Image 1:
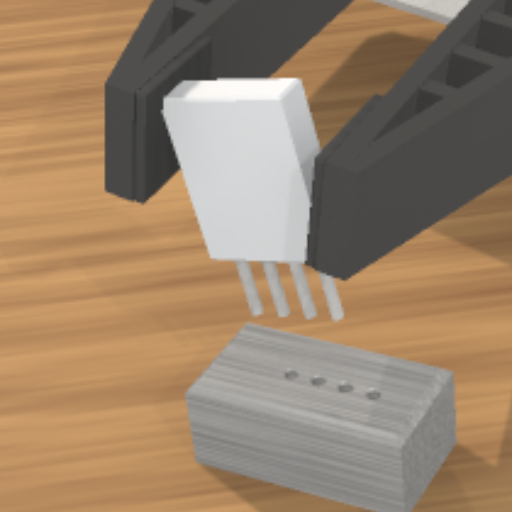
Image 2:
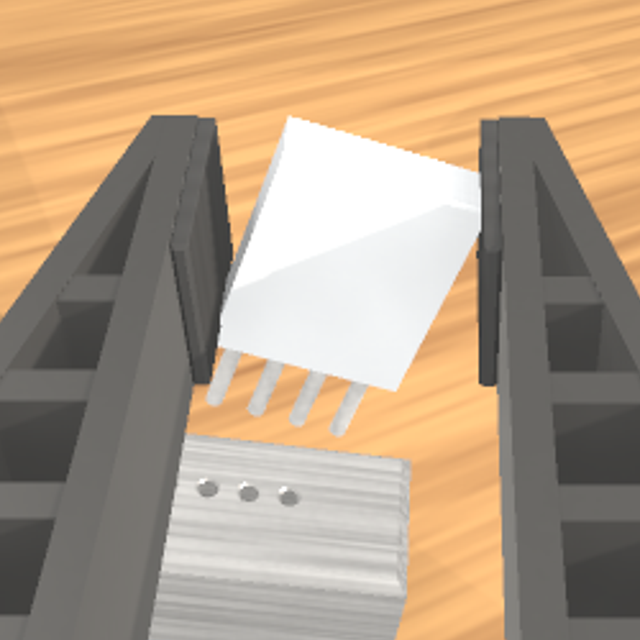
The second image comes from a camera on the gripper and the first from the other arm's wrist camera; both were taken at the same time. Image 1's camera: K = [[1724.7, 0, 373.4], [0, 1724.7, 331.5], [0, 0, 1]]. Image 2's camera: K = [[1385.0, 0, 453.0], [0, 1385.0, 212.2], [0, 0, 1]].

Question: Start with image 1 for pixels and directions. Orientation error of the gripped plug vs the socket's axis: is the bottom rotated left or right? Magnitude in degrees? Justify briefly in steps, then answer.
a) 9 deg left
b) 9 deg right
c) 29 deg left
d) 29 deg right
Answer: Bottom at [297, 314]
20 mm back along its center line: [249, 157]
If it were straight, that would be at [280, 160]
The difference has a component of 30.9 px left
At about 9.5 px/mm, that's 30.9 / 9.5 = 3.3 mm
Its top leans asin(3.3 / 20) = 9° that way, so its bottom points right
Final answer: b
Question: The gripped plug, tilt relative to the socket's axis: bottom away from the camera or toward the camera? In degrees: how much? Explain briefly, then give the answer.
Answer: If it were straight, the gripped plug would be seen about 55° from end-on
It's seen about 60° from end-on
Its top leans 60 - 55 = 5° away from the camera, so its bottom points toward the camera
Final answer: Toward, 5 deg
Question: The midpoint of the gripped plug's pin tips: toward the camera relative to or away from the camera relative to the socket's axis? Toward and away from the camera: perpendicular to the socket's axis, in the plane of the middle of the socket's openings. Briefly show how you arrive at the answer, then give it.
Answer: Image 1: bottom at [297, 314], socket at [331, 383]
Image 2: bottom at [276, 414], socket at [228, 489]
Let g be the gap along the axis, d the offset away from image 1's camera, and s the offset to the right in image 1
s ≈ -3.1 mm
In image 1 it looks 8.0 mm out along the axis: 0.79 g + 0.61 d + 0.01 s = 8.0
In image 2 it looks 6.4 mm out along the axis: 0.61 g - 0.69 d - 0.39 s = 6.4
Solving: g = 9.5 mm, d = 0.9 mm
Final answer: Away
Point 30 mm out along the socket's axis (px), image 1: [309, 157]
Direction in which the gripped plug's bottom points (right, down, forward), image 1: [0.23, 0.83, 0.51]
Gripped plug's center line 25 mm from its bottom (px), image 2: [375, 196]
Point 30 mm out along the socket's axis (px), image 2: [260, 232]
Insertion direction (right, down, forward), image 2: [-0.18, 0.75, 0.64]
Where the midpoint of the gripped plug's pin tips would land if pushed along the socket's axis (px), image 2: [265, 486]
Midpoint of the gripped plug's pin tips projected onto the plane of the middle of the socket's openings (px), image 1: [304, 381]
